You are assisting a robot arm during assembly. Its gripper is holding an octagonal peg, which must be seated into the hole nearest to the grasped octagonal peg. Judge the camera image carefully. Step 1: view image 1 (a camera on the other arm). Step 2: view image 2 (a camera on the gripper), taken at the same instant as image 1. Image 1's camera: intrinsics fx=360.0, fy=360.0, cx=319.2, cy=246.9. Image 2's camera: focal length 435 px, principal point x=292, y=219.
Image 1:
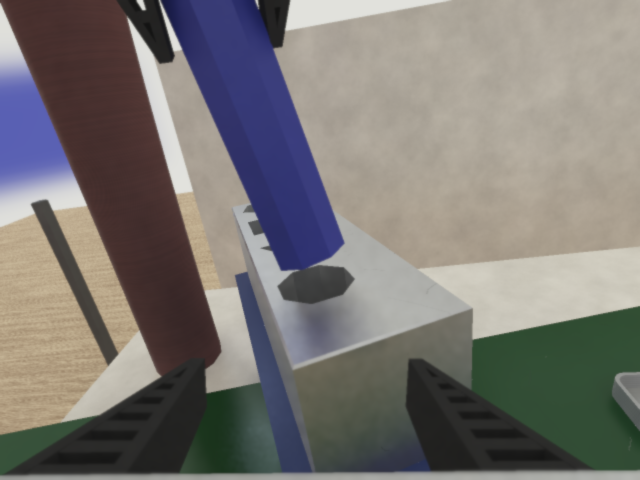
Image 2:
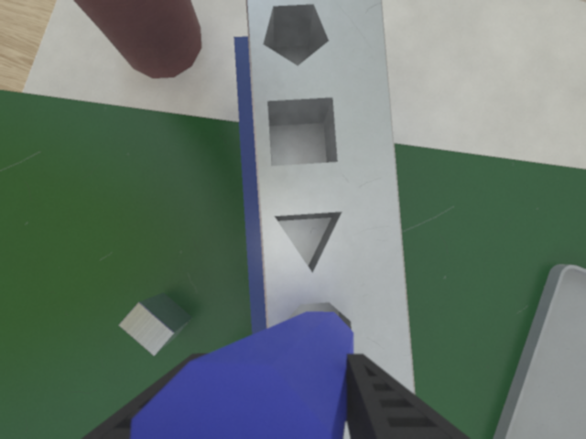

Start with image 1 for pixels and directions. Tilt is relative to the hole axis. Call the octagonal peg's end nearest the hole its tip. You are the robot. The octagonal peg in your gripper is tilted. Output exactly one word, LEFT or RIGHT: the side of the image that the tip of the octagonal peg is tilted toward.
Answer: RIGHT
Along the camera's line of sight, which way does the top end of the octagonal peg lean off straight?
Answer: Away from the camera
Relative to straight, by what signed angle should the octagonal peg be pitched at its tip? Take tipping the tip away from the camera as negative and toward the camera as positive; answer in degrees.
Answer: -3.4°
